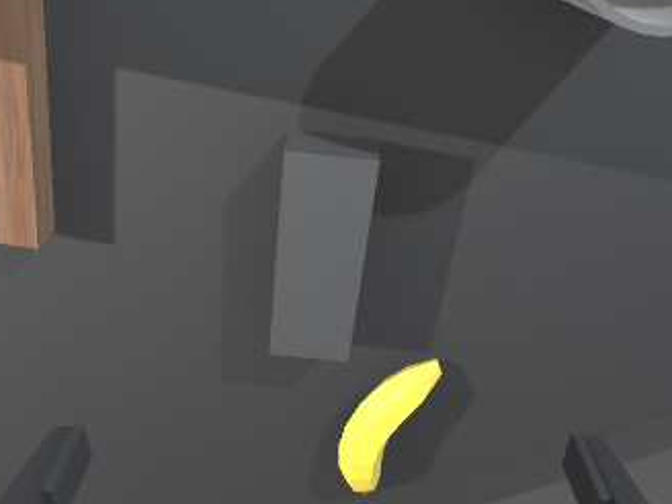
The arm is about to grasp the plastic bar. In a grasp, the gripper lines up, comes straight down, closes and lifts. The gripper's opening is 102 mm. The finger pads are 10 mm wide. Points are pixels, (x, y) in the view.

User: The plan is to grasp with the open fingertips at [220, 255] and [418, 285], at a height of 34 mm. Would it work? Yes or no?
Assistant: No
